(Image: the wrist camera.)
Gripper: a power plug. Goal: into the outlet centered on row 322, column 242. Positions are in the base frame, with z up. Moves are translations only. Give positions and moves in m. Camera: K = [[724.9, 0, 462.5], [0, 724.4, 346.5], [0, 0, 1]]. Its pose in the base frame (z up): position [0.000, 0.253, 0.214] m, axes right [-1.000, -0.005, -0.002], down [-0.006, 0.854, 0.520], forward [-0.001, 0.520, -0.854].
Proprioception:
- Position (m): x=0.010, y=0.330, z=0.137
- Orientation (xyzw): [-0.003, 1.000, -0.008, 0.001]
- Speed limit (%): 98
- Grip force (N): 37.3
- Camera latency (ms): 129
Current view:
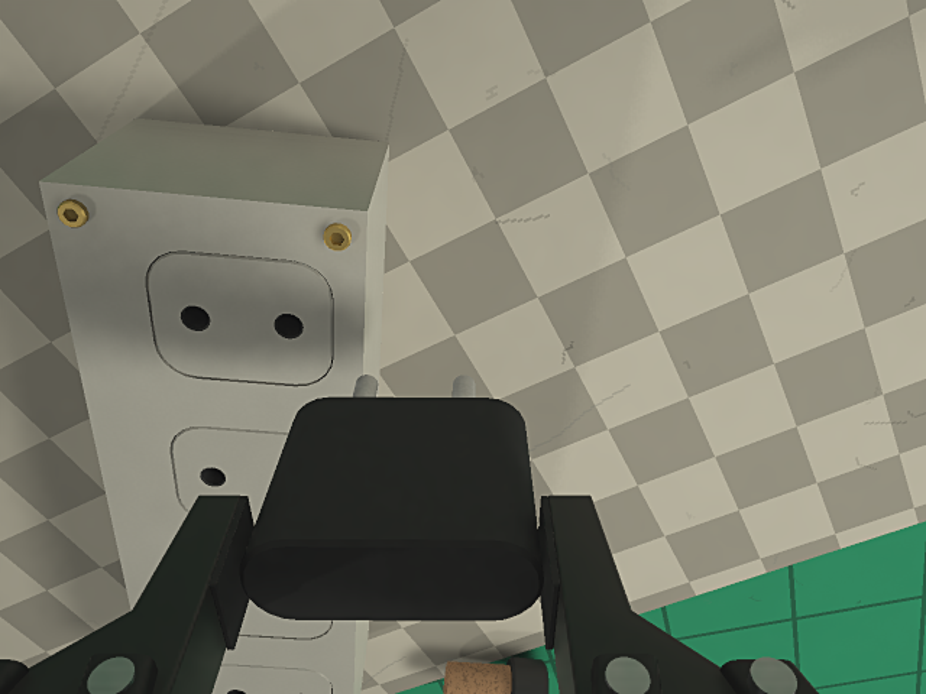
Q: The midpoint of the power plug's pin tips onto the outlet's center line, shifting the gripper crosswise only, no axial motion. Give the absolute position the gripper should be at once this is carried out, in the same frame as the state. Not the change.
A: x=0.046, y=0.323, z=0.137

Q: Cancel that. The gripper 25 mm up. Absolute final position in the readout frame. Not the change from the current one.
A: x=0.010, y=0.330, z=0.162
